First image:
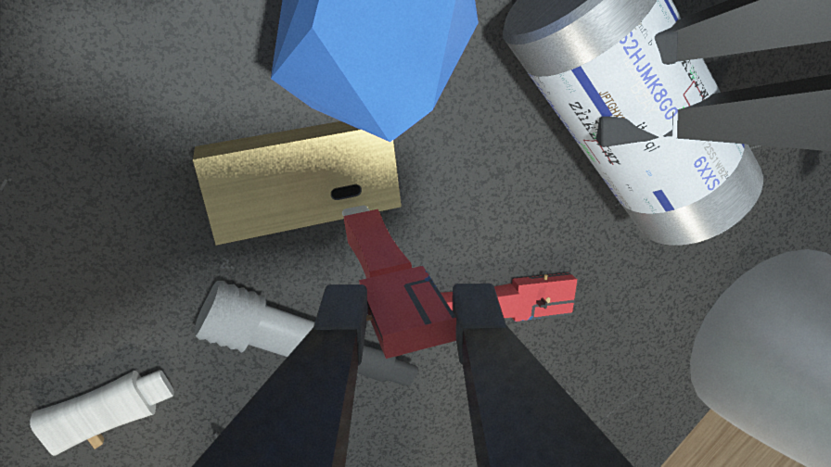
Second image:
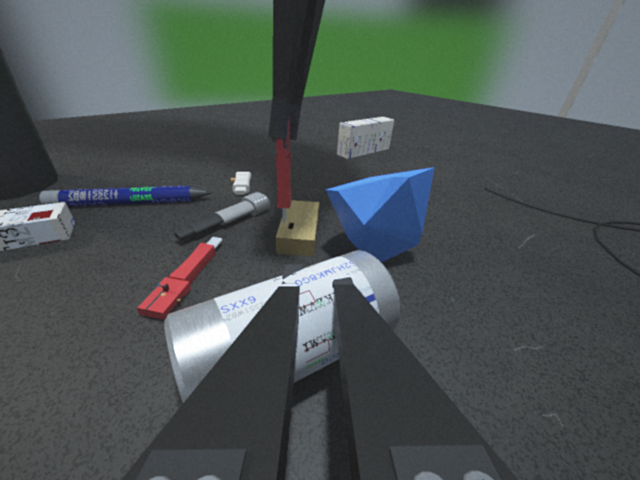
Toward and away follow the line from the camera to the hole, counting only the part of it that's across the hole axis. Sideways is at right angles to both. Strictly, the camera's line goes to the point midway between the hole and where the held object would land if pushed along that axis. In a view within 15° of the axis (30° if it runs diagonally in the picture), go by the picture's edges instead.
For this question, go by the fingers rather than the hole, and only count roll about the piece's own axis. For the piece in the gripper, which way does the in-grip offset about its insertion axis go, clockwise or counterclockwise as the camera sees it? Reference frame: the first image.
counterclockwise
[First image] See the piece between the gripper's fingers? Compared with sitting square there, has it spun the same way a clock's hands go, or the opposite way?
It has spun the opposite way to a clock's hands, by 6°.
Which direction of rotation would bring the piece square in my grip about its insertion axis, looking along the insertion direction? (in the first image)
Clockwise
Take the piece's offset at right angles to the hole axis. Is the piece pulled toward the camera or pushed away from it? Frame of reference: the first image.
pushed
